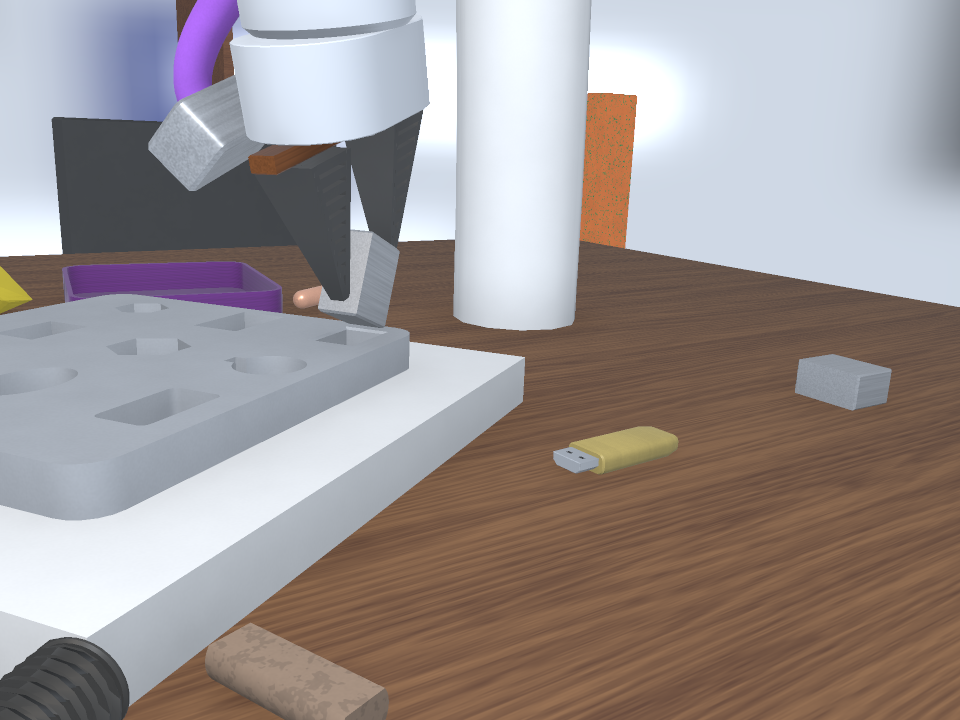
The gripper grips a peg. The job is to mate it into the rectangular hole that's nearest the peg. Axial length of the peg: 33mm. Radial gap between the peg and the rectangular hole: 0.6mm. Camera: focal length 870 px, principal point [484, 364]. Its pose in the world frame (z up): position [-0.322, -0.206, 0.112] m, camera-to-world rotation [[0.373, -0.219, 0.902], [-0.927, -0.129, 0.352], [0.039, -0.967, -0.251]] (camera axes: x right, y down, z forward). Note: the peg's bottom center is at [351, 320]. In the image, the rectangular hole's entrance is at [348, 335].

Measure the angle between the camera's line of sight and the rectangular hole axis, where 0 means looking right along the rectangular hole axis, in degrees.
77
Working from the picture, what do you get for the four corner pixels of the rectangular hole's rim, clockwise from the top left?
[311, 339], [346, 327], [384, 332], [351, 345]
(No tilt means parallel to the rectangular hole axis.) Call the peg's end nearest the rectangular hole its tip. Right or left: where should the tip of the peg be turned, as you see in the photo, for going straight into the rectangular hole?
right
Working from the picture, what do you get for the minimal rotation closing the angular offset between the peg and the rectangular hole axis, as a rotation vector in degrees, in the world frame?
[0, -22, 0]
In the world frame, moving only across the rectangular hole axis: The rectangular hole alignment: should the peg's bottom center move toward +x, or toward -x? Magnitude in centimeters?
0.33 cm +x
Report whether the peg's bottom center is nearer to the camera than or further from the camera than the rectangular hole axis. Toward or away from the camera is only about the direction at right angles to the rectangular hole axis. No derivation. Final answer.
nearer
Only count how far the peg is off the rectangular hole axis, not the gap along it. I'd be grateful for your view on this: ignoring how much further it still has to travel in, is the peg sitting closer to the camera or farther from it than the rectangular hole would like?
closer
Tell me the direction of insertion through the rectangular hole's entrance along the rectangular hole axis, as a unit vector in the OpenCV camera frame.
[-0.04, 0.97, 0.25]
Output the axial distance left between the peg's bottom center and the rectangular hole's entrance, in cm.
0.73
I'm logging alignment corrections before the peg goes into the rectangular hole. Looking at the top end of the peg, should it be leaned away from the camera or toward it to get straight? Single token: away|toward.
toward
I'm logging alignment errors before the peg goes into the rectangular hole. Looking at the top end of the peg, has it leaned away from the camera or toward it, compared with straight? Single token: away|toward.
away
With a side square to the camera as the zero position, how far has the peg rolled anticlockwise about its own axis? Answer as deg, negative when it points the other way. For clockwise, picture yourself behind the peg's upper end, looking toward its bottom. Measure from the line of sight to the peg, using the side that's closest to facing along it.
-28
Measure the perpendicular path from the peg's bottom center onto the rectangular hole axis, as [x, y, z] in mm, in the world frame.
[3.3, 3.2, 0.0]
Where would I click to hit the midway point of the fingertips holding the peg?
[364, 278]
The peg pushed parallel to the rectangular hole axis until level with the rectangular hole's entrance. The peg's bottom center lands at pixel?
[351, 338]
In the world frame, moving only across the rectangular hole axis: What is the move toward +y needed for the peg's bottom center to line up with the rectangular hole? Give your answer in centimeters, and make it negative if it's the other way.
0.32
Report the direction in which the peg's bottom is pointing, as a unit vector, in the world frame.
[-0.37, 0.01, -0.93]
